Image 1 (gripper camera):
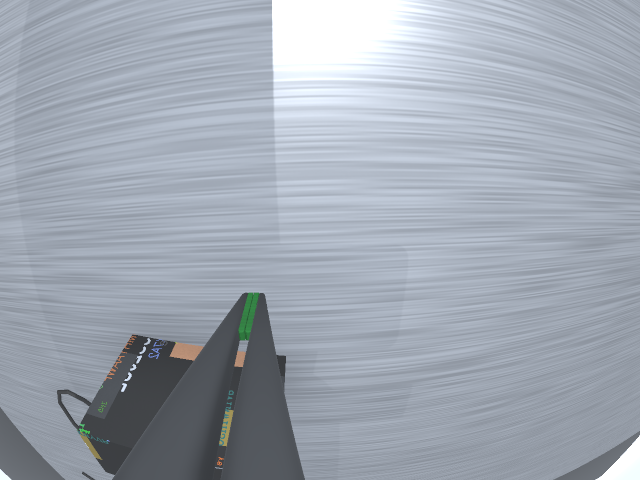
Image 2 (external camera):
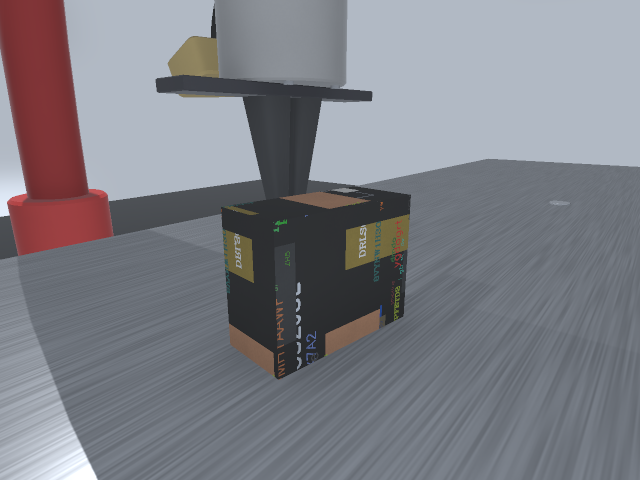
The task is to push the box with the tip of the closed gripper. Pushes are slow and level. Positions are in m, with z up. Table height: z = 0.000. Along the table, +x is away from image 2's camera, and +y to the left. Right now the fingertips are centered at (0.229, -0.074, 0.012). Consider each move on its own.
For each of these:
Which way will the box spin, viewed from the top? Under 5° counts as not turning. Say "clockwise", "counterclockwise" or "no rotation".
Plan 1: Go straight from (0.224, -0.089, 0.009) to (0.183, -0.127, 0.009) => clockwise
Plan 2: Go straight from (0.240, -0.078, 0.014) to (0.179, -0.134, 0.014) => clockwise
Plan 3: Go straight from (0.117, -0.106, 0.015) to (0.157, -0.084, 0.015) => clockwise
